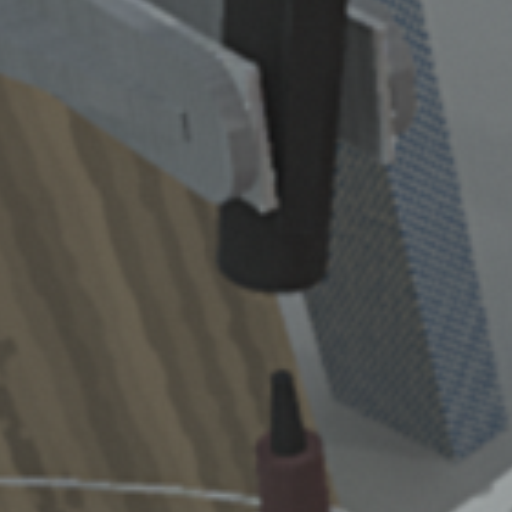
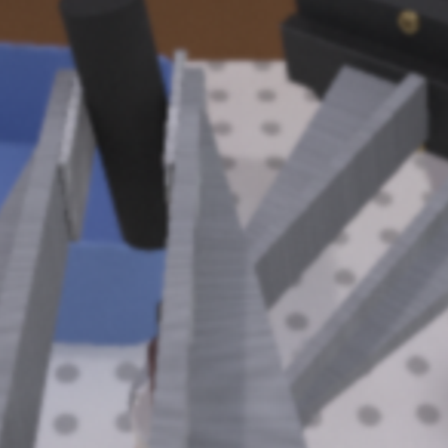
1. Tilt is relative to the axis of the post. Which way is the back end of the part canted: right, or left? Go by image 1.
It's canted right.

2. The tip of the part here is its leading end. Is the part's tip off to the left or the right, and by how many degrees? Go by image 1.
The left, 8°

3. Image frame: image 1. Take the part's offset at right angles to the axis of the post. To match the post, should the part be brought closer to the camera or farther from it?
Farther

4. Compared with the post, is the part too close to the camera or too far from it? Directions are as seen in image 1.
Too close
